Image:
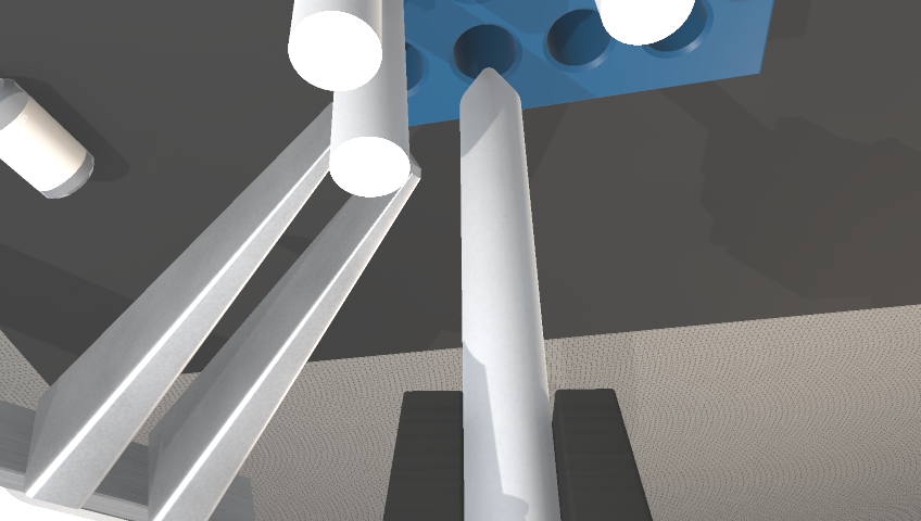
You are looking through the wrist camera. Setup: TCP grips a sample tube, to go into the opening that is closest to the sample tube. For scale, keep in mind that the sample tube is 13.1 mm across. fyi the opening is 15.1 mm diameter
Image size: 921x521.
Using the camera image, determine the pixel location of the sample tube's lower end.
[488, 73]

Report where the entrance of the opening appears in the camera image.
[485, 55]

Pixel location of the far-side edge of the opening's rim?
[489, 82]

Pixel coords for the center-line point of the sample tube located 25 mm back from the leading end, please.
[492, 146]

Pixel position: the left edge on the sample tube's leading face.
[481, 74]

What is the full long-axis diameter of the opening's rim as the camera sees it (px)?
65

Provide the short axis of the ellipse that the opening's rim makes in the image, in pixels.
55

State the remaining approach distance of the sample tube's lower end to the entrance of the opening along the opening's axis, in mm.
8.6 mm

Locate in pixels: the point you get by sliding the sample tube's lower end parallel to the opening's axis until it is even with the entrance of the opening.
[485, 51]

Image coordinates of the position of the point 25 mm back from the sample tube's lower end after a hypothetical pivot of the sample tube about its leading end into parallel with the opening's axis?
[500, 146]

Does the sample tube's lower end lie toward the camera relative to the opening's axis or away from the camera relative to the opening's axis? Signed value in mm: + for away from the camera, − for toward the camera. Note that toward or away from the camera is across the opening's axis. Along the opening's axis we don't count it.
-1.1

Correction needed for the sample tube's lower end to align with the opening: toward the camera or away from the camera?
Away

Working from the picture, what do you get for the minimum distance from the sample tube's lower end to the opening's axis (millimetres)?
1.1

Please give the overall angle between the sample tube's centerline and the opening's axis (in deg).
4
